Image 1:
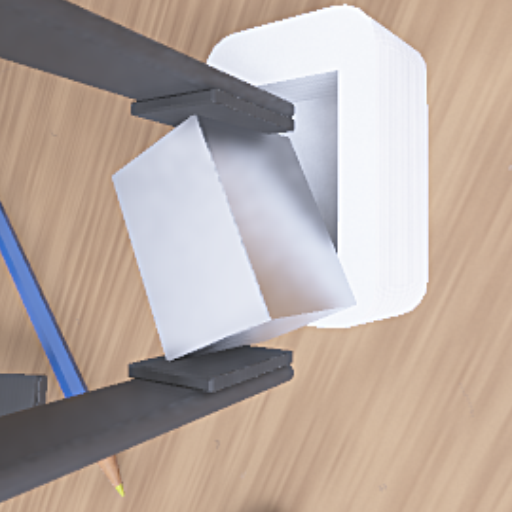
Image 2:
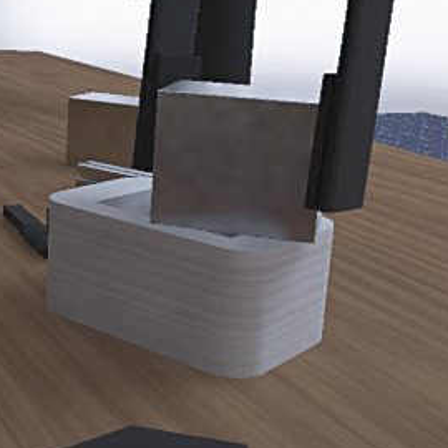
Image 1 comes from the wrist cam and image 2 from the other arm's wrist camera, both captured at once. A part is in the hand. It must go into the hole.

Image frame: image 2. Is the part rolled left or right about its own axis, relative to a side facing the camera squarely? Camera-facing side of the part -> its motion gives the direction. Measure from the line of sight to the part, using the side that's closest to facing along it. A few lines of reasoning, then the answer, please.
Across its leading end, its midline runs from (161, 211) to (317, 231)
Square to the camera, that would run from (159, 214) to (317, 228)
So it's rolled about 8° left
Final answer: Left

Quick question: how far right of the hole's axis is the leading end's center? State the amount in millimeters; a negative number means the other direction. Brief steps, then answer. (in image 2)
Leading end at (237, 221), hole at (191, 209)
Gap along the axis ≈ 0.1 mm
Pushed straight in, it lands at (237, 221)
Its miss has a component of 46.6 px right
Scale that way ≈ 4.03 px/mm
Offset = 46.6 / 4.03 = 11.6 mm
Final answer: 11.6

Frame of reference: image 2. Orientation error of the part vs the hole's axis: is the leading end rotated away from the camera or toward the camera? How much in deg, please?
0°

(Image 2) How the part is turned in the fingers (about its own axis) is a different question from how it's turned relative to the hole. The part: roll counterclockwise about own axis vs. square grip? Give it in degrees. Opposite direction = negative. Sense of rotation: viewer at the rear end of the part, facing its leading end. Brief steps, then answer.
Across its leading end, its midline runs from (161, 211) to (317, 231)
Square in the fingers, that would run from (174, 205) to (307, 238)
So it's rolled about 24° counterclockwise
Final answer: 24

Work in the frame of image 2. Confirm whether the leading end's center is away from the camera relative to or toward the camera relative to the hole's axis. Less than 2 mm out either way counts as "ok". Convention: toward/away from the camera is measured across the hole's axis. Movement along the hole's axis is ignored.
Toward

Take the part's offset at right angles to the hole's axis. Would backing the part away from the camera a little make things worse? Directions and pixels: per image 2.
No

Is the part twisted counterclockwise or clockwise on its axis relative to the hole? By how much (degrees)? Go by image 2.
Counterclockwise, 24°
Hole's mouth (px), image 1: (280, 176)
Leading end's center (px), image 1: (277, 240)
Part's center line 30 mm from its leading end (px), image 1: (188, 239)
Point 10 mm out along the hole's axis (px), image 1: (254, 171)
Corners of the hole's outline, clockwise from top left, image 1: (230, 91), (338, 69), (337, 274), (228, 269)
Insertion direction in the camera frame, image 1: [0.64, 0.03, 0.77]
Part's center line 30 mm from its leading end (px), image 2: (248, 99)
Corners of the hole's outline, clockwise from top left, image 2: (94, 201), (160, 186), (292, 217), (230, 238)
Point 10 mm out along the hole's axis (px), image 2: (194, 171)
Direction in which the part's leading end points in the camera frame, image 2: [-0.05, 0.97, 0.23]
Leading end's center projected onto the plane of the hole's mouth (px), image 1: (277, 240)
